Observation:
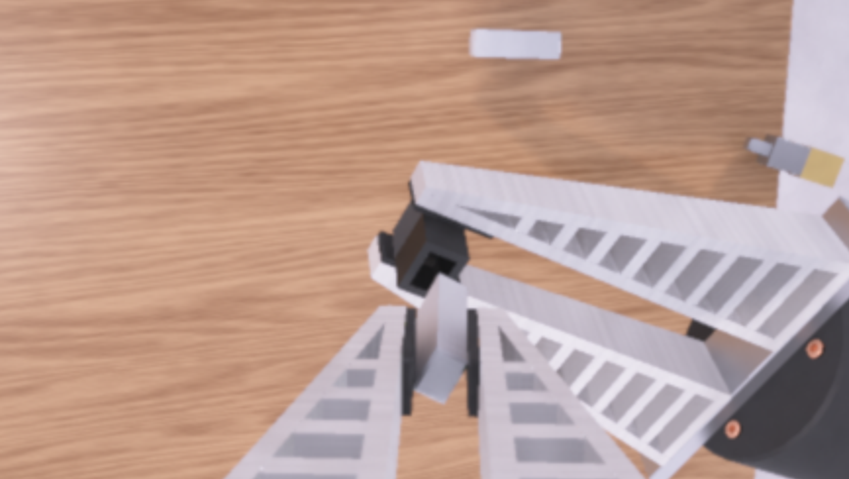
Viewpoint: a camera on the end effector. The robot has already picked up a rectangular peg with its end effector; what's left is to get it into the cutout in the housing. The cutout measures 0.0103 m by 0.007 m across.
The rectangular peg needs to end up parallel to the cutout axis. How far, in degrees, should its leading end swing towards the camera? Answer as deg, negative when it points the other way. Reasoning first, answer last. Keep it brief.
If it were straight, the rectangular peg would be seen about 39° from end-on
It's seen about 24° from end-on
Its tail end leans 39 - 24 = 15° towards the camera, so its leading end points away from the camera
Final answer: 15
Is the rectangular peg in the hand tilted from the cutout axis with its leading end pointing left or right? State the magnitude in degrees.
4° right
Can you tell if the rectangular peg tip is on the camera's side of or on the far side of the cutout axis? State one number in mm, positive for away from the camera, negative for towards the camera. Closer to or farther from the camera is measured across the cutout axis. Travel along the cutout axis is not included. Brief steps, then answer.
Leading end at [442, 298], cutout at [433, 273]
Gap along the axis ≈ 11.1 mm
Pushed straight in, it lands at [438, 267]
Its miss has a component of 5.5 px towards the camera
Scale that way ≈ 3.52 px/mm
Offset = 5.5 / 3.52 = 1.6 mm
Final answer: -1.6
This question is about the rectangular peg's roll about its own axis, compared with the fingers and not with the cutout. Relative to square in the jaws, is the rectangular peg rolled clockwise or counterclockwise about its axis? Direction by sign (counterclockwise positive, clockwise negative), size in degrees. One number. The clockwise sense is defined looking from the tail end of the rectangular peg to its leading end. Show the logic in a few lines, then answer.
Across its leading end, its midline runs from [431, 292] to [453, 303]
Square in the fingers, that would run from [429, 297] to [454, 298]
So it's rolled about 27° clockwise
Final answer: -27
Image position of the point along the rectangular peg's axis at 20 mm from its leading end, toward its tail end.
[441, 338]
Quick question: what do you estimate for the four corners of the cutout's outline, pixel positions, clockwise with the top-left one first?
[430, 251], [457, 262], [436, 295], [409, 284]
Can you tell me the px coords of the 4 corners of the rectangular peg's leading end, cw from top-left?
[440, 276], [462, 287], [443, 319], [421, 308]
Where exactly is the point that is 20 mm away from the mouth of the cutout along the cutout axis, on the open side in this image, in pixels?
[440, 330]
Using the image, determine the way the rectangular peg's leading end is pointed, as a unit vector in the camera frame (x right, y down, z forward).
[0.01, -0.40, 0.92]
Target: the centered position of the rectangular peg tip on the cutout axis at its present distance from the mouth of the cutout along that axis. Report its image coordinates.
[437, 304]
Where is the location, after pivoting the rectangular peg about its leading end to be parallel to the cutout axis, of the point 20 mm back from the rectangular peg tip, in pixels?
[450, 360]
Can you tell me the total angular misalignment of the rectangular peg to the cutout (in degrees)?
16
